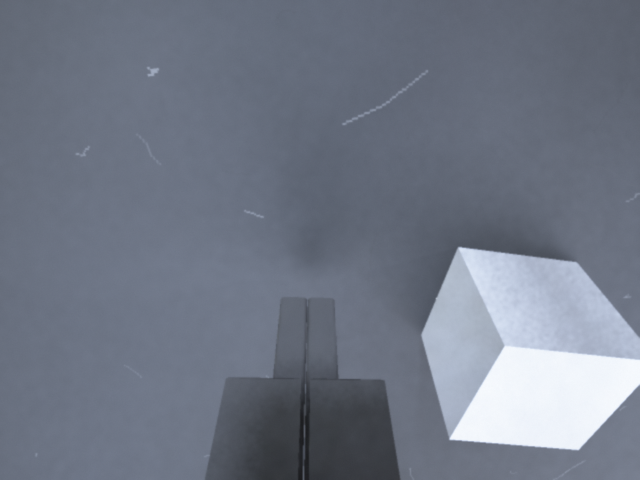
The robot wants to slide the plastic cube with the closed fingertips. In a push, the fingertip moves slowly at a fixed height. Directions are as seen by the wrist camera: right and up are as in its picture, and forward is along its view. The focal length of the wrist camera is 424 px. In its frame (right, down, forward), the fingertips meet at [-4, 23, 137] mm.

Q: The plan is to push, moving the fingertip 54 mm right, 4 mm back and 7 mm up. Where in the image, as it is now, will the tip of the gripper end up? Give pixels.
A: [479, 289]

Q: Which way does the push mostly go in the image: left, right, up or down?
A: right

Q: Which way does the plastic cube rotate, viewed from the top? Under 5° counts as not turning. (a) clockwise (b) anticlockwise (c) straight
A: a
